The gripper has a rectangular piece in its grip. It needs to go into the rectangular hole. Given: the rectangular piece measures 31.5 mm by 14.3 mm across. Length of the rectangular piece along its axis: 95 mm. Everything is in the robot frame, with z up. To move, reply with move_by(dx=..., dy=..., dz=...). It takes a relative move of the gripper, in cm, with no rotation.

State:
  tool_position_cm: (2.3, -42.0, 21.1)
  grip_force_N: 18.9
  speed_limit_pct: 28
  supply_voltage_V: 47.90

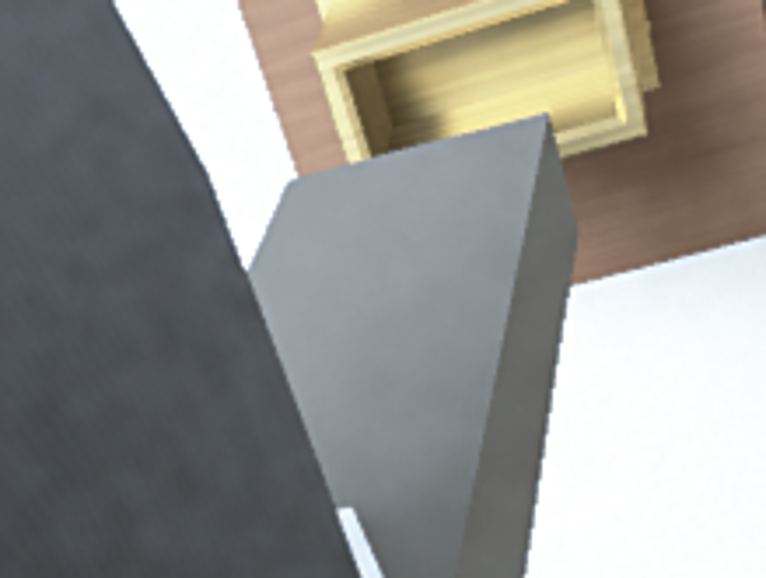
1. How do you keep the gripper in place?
move_by(dx=0.0, dy=0.0, dz=0.0)

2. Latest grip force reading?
18.9 N
